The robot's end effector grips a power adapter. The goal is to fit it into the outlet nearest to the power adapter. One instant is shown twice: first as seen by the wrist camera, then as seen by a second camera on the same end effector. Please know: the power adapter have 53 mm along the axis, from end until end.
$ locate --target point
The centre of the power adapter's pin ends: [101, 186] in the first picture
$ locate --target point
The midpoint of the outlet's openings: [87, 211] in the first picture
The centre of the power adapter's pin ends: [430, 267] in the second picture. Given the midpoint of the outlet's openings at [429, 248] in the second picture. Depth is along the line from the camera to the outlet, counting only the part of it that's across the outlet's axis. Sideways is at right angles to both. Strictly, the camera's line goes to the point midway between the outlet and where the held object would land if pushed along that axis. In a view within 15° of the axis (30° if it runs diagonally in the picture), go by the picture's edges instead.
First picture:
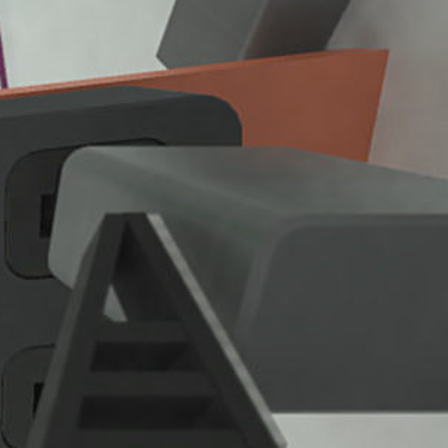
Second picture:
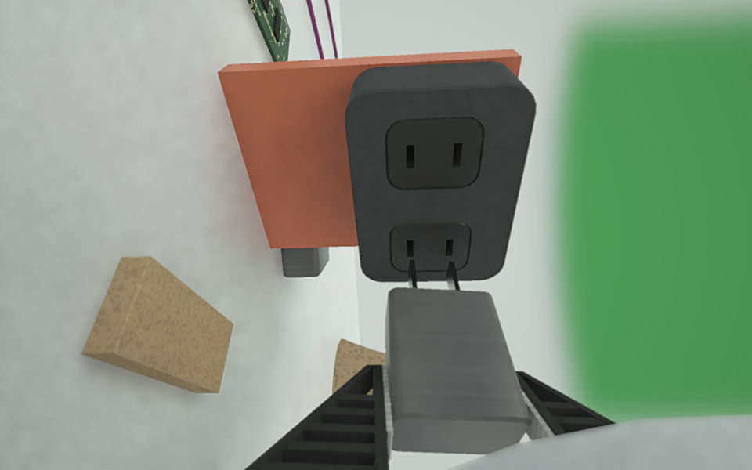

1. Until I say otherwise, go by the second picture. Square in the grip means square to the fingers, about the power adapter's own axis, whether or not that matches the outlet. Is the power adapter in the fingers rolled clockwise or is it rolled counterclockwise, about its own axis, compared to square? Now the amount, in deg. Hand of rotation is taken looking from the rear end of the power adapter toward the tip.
0°
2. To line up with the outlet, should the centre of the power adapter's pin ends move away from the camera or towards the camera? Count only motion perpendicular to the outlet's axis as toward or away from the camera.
towards
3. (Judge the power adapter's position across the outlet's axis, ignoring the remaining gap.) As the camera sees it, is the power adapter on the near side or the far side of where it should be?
the far side
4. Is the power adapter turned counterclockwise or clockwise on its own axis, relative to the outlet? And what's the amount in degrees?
clockwise, 6°
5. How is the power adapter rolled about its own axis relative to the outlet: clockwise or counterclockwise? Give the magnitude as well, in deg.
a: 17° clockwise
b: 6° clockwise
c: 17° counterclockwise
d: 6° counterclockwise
b
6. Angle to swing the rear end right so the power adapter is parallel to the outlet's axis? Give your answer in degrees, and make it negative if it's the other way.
-1
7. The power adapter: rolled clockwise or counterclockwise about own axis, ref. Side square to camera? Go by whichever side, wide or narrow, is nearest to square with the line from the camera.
clockwise
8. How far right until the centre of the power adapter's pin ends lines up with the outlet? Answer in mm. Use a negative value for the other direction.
0.6
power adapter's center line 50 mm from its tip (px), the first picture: [392, 307]
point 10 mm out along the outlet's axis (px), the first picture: [121, 227]
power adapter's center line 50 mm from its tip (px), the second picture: [453, 421]
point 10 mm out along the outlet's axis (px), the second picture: [432, 269]
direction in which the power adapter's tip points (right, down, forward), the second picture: [0.01, -0.61, 0.79]
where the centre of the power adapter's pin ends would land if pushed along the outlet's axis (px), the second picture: [429, 259]
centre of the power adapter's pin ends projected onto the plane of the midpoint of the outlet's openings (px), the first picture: [89, 181]
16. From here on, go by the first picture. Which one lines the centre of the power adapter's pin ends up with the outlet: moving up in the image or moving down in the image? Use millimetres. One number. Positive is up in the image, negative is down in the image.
-4.1
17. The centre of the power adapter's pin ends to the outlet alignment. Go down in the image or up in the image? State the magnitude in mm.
down, 4.1 mm
